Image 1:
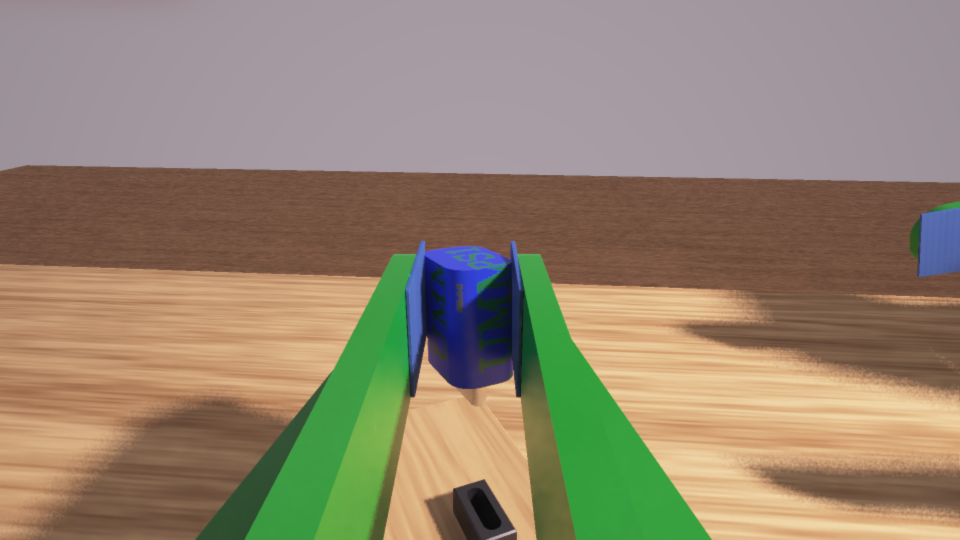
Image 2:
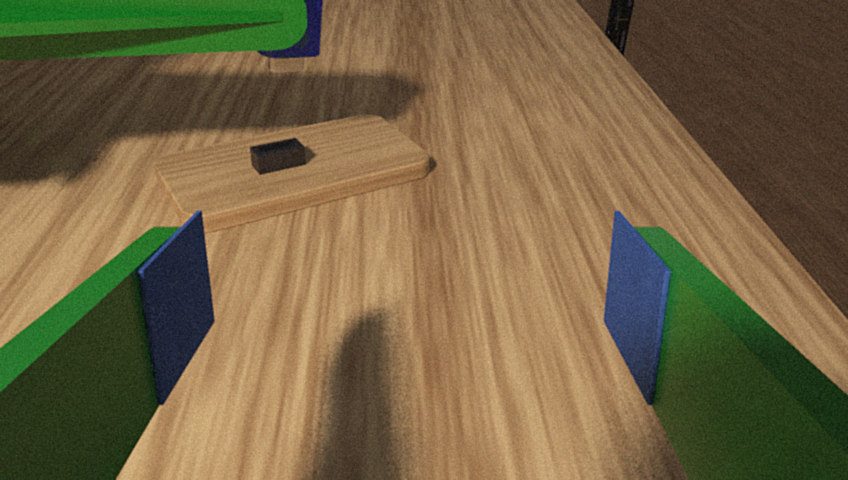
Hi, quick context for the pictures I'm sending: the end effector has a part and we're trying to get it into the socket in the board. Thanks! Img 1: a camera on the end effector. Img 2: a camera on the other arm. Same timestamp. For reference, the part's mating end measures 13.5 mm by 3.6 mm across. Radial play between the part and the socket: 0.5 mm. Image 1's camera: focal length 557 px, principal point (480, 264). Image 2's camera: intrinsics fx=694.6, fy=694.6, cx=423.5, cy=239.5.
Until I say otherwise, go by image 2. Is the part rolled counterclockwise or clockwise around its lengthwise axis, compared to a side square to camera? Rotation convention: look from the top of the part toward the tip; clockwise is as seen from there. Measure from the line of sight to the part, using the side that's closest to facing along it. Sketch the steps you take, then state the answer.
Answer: Across its tip, its midline runs from (270, 71) to (302, 69)
Square to the camera, that would run from (268, 68) to (304, 71)
So it's rolled about 25° counterclockwise
Final answer: Counterclockwise
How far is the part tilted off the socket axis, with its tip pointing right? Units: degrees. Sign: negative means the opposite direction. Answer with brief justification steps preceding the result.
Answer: Tip at (286, 70)
10 mm back along its center line: (287, 42)
If it were straight, that would be at (284, 42)
The difference has a component of 3.2 px right
At about 2.86 px/mm, that's 3.2 / 2.86 = 1.1 mm
Its top leans asin(1.1 / 10) = 6° that way, so its tip points left
Final answer: -6
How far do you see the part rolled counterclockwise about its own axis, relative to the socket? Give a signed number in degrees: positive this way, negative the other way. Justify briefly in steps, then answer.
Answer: Across its tip, its midline runs from (270, 71) to (302, 69)
Matched to the socket, that would run from (269, 70) to (302, 69)
So it's rolled about 2° counterclockwise
Final answer: 2
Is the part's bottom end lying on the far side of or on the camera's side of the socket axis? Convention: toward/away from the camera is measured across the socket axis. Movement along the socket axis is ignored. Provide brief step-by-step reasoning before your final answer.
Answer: Image 2: tip at (286, 70), socket at (277, 146)
Image 1: tip at (470, 394), socket at (483, 507)
Let g be the gap along the axis, d the offset away from image 2's camera, and s the offset to the right in image 2
s ≈ 5.6 mm
In image 2 it looks 27.1 mm out along the axis: 0.9 g + 0.43 d = 27.1
In image 1 it looks -3.2 mm across the axis (right is positive): -1.0 d - 0.07 s = -3.2
Solving: g = 28.8 mm, d = 2.8 mm
Final answer: Far side
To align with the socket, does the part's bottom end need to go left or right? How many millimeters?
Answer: 5.6 mm left
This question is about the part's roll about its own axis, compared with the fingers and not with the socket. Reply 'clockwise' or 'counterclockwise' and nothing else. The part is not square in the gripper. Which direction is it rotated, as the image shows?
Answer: counterclockwise
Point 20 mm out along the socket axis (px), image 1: (483, 440)
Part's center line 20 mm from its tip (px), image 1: (467, 313)
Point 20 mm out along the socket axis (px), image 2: (272, 96)
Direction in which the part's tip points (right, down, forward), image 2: [-0.14, 0.84, 0.52]
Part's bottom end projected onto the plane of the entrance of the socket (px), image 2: (291, 142)
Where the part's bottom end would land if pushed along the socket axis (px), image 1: (470, 491)
